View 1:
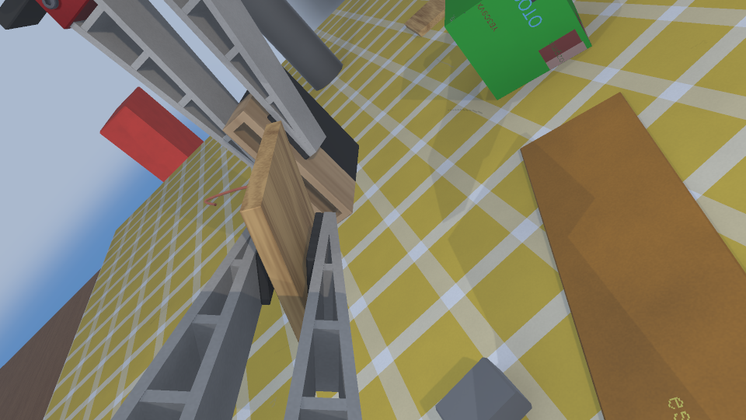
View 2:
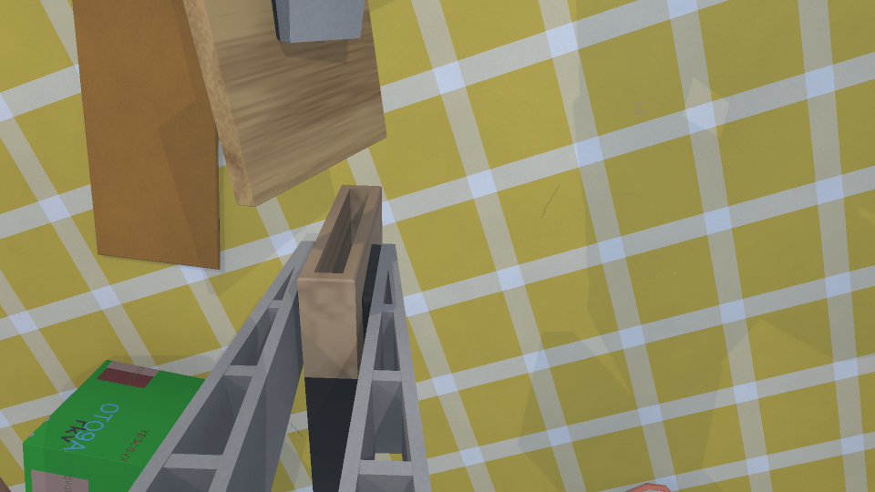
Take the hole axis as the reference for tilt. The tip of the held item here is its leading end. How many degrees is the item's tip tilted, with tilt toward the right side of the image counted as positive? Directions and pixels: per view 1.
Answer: -4°
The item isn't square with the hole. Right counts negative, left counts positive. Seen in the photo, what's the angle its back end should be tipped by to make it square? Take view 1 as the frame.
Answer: 4°
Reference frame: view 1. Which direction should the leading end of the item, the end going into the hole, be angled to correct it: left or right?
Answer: right
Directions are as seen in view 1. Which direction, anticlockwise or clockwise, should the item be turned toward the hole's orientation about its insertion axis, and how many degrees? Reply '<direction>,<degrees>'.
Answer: anticlockwise,27
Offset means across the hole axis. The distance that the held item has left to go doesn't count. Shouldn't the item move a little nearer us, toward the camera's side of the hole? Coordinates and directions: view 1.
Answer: No
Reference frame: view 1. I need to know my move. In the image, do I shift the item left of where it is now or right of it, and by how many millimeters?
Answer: Left of it, 4.0 mm
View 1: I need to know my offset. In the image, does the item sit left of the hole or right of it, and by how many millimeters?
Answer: Right of it, 4.0 mm
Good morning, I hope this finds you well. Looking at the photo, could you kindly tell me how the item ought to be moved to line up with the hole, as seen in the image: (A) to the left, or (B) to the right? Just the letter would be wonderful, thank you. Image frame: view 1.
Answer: A
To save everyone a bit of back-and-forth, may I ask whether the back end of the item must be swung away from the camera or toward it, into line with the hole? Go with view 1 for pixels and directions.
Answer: Away
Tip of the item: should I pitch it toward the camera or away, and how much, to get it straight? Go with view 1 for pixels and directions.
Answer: Toward, 7°
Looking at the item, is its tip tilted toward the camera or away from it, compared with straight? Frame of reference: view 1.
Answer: away
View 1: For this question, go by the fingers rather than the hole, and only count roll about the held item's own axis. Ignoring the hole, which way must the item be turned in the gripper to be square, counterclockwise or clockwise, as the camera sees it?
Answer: It must be turned clockwise in the gripper.
